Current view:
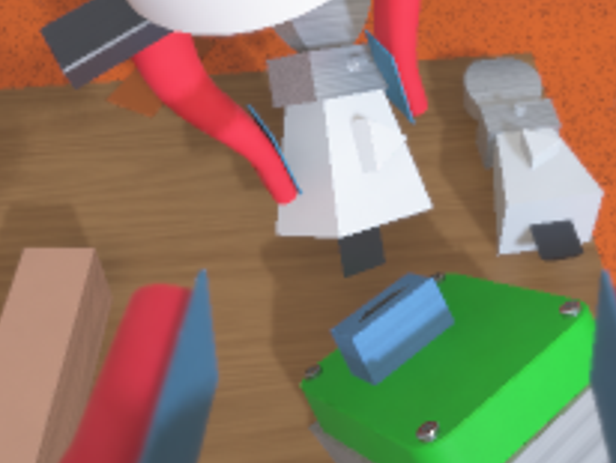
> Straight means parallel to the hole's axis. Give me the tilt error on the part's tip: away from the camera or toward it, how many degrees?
Toward the camera, 6.9°
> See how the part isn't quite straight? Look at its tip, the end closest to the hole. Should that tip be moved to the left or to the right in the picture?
Right
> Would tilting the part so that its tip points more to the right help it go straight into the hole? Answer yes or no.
yes
